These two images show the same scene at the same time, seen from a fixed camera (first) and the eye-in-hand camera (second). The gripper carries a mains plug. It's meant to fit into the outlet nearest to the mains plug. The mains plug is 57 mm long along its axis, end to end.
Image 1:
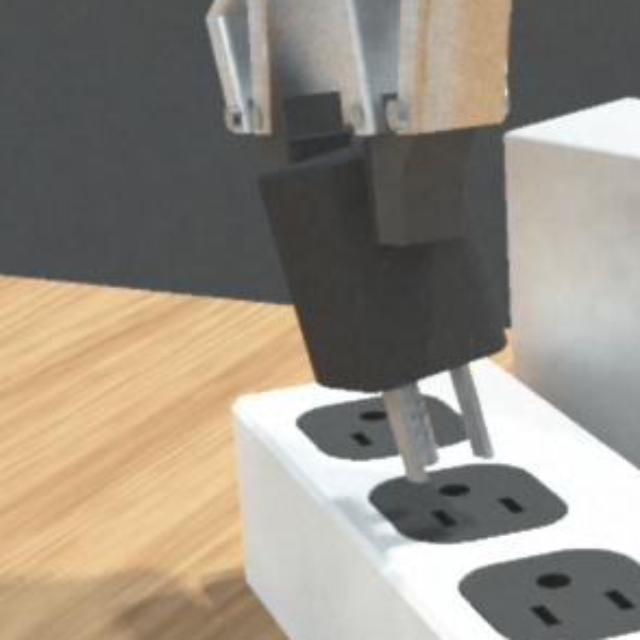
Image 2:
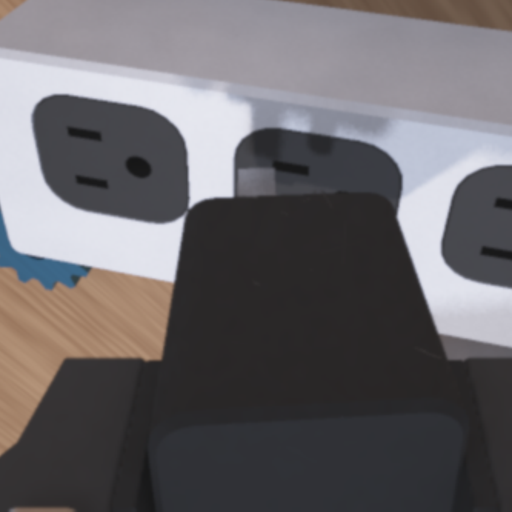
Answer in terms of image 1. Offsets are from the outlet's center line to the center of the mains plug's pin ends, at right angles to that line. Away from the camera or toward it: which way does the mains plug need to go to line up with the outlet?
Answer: away
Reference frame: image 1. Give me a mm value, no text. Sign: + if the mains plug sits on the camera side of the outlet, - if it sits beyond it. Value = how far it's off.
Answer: 6.2
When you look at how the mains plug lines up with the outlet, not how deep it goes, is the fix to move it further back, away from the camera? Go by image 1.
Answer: Yes
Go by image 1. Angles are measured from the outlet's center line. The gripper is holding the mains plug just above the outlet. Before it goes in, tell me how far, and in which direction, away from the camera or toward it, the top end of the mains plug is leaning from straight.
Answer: 10 degrees, away from the camera
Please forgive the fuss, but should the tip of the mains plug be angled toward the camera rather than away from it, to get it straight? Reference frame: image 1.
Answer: No
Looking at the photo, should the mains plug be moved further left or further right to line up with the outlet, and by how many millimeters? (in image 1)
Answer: Further right, 4.3 mm
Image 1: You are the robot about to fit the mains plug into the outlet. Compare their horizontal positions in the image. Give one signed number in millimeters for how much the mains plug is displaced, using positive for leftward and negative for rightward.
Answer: +4.3 mm
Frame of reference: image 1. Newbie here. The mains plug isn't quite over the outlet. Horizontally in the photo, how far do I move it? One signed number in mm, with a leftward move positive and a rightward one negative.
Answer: -4.3 mm
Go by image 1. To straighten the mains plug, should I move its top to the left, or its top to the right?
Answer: Top to the right
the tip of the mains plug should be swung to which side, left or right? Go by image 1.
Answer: left
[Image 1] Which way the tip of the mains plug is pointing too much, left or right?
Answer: It points too much to the right.
